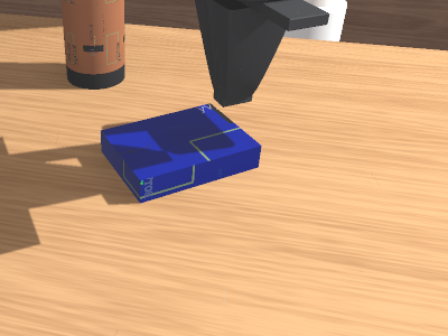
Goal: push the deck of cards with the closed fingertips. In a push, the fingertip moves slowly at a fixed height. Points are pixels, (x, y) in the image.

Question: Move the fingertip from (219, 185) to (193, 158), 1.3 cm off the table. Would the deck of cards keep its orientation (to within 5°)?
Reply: Yes
